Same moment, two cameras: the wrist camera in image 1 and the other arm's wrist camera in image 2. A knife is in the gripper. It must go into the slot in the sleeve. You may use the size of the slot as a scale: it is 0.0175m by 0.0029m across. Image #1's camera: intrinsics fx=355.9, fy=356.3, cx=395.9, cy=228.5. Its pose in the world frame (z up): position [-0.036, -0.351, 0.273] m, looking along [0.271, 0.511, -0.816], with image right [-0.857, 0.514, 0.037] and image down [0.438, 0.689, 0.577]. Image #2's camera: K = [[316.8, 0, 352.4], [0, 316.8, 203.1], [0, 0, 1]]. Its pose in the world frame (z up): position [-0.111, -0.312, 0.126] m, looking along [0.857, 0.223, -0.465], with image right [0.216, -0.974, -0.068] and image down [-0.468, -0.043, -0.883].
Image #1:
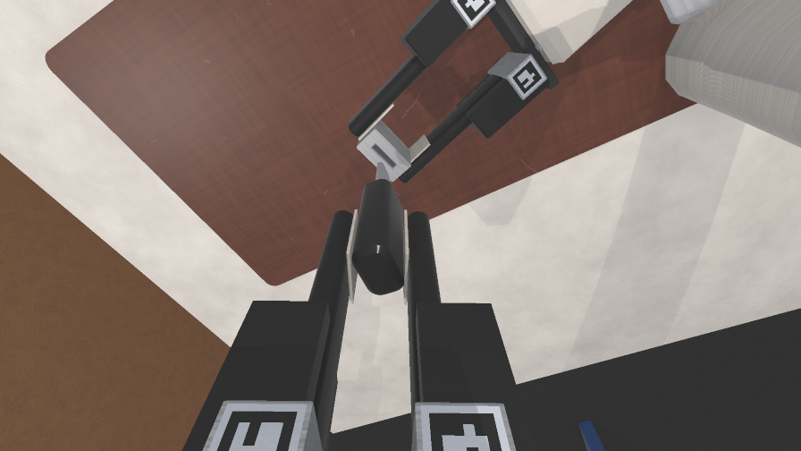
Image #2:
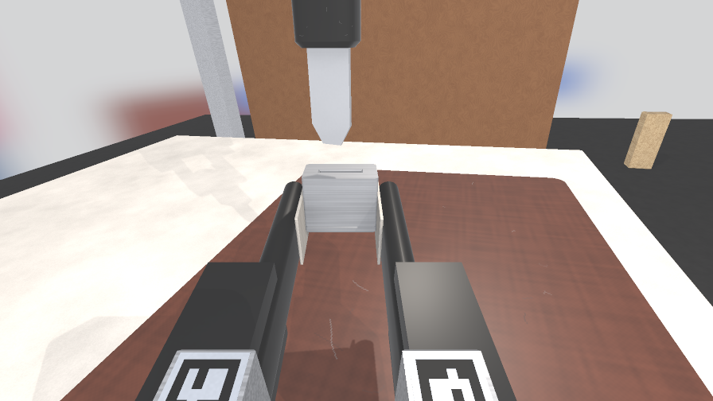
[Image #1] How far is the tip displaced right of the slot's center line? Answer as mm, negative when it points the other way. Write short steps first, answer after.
Tip at (385, 169), slot at (384, 156)
Gap along the axis ≈ 11.0 mm
Pushed straight in, it lands at (386, 162)
Its miss has a component of 2.3 px right
Scale that way ≈ 1.69 px/mm
Offset = 2.3 / 1.69 = 1.4 mm
Answer: 1.4
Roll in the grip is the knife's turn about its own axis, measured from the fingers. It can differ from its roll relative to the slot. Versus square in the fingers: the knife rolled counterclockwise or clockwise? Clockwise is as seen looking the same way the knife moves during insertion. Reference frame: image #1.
Counterclockwise
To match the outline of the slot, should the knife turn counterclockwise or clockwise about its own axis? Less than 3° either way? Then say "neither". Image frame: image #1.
Counterclockwise
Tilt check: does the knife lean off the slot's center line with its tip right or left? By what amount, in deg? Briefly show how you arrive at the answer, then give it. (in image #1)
Tip at (385, 169)
50 mm back along its center line: (382, 214)
If it were straight, that would be at (381, 213)
The difference has a component of 1.4 px right
At about 2.22 px/mm, that's 1.4 / 2.22 = 0.6 mm
Its back end leans asin(0.6 / 50) = 1° that way, so its tip points left
Answer: Left, 1°
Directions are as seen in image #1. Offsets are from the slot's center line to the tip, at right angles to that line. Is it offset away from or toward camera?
Away
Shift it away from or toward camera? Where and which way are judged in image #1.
Toward
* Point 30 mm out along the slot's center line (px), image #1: (381, 177)
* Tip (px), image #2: (332, 144)
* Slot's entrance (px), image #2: (340, 170)
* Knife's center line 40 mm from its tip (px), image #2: (327, 32)
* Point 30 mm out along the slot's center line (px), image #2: (339, 96)
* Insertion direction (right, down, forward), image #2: [0.00, 0.89, 0.46]
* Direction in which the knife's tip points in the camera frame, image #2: [0.01, 0.88, 0.47]
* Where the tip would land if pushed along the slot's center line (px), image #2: (333, 169)
